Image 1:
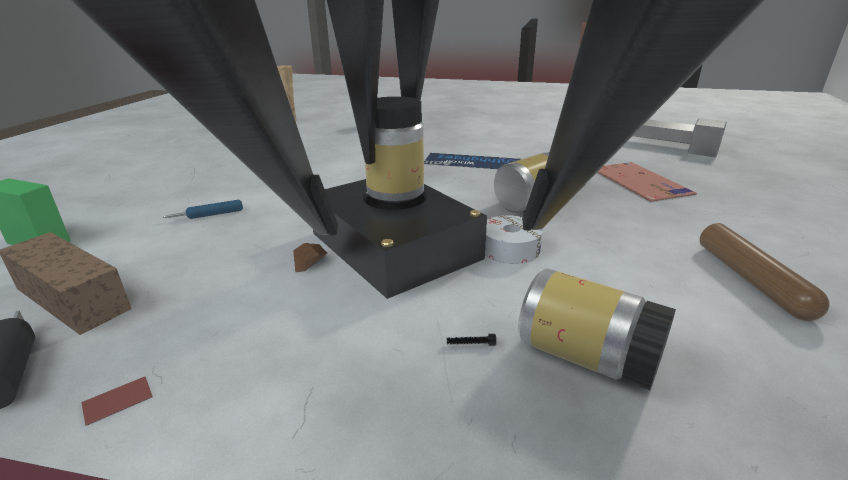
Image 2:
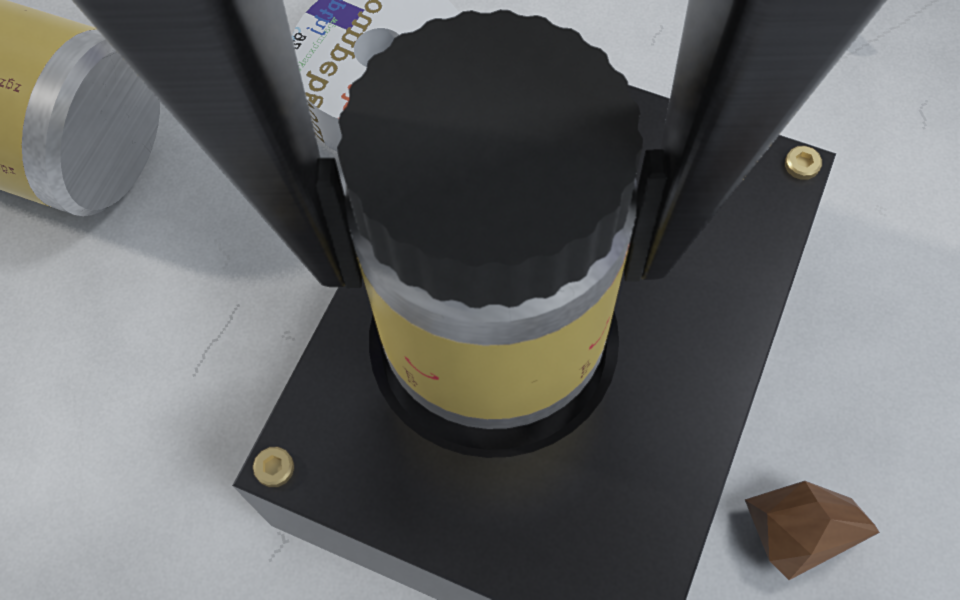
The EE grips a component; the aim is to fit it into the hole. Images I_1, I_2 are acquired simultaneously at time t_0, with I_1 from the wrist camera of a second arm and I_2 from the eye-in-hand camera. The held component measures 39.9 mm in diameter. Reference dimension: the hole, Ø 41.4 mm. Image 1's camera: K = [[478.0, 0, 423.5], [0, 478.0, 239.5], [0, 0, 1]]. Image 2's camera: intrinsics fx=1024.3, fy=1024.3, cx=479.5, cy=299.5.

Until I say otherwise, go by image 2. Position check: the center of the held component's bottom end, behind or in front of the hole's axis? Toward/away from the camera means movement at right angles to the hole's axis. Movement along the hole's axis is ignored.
Behind
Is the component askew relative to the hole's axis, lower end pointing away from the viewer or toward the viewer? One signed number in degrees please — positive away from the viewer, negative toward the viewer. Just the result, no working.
0
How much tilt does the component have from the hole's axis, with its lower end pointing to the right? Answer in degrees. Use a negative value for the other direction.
0
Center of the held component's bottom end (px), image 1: (395, 192)
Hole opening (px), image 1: (395, 196)
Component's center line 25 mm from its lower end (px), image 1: (394, 157)
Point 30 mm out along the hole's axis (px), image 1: (393, 155)
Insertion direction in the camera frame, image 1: [0.01, 0.88, 0.47]
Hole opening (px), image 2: (493, 336)
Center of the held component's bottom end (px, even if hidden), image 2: (493, 325)
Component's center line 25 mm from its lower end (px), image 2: (492, 262)
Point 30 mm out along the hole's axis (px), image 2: (491, 262)
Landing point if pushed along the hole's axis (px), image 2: (494, 332)
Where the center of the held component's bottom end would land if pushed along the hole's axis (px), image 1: (395, 196)
